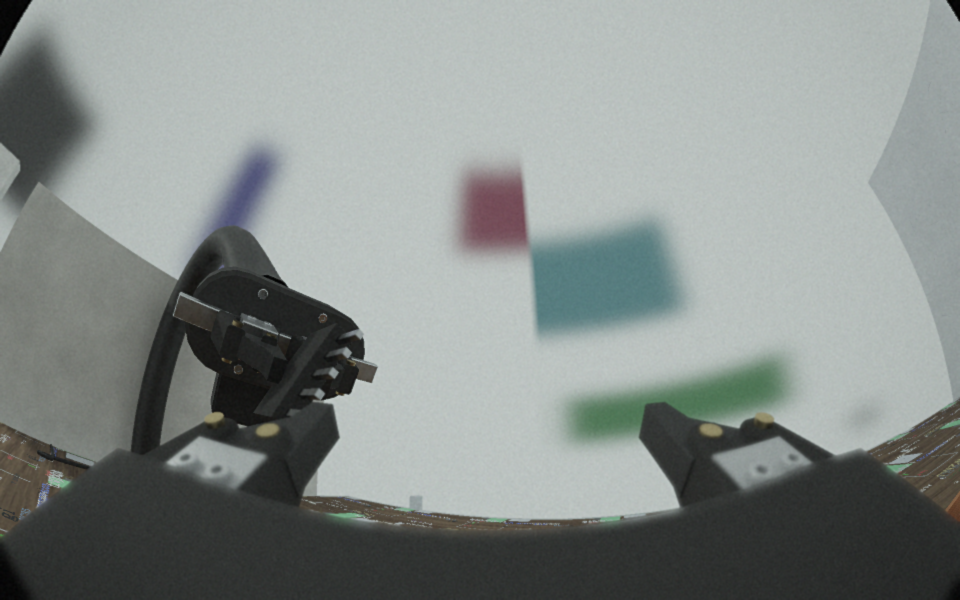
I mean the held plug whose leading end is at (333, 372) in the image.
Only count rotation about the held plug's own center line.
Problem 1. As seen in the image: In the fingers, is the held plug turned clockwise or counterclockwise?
Clockwise
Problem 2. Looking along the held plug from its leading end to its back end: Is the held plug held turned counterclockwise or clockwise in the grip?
Clockwise
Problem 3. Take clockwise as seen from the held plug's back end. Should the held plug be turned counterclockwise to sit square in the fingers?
No
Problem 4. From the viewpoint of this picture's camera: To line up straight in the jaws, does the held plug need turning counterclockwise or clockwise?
Counterclockwise
